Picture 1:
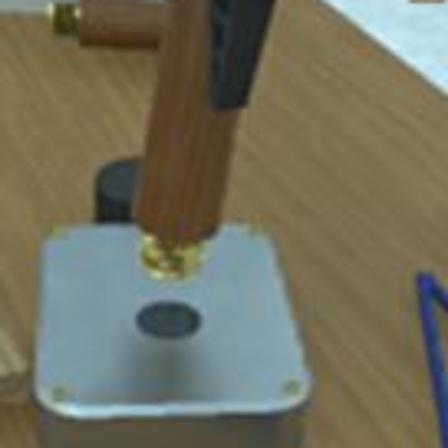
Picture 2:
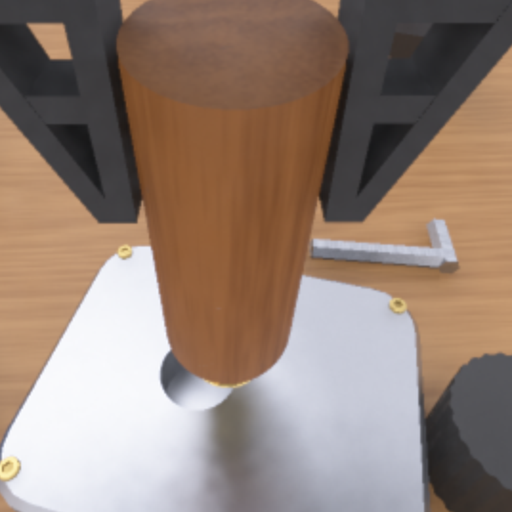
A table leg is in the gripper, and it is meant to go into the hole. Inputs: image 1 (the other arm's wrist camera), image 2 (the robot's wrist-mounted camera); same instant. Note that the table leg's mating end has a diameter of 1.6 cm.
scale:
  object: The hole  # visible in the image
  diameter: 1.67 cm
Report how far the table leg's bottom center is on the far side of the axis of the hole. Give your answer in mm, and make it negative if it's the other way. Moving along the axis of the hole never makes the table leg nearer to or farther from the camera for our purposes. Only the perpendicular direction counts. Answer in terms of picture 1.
6.5
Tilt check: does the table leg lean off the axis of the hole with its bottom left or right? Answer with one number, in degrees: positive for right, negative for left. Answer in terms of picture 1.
-6.9
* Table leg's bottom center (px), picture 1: (168, 265)
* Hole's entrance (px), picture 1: (168, 320)
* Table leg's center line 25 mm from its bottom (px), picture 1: (184, 175)
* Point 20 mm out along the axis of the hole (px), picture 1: (171, 252)
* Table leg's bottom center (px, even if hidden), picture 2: (227, 348)
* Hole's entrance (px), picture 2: (198, 371)
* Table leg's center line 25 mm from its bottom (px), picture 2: (228, 285)
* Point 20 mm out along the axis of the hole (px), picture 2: (193, 319)
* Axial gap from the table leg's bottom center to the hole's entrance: 12.1 mm
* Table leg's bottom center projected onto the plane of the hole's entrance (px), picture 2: (227, 378)
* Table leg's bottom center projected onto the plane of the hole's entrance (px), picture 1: (167, 304)
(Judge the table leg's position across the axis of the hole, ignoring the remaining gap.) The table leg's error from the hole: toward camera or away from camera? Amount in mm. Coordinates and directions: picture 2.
Toward camera, 2.0 mm.
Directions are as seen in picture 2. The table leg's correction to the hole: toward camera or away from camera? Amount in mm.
Away from camera, 2.0 mm.
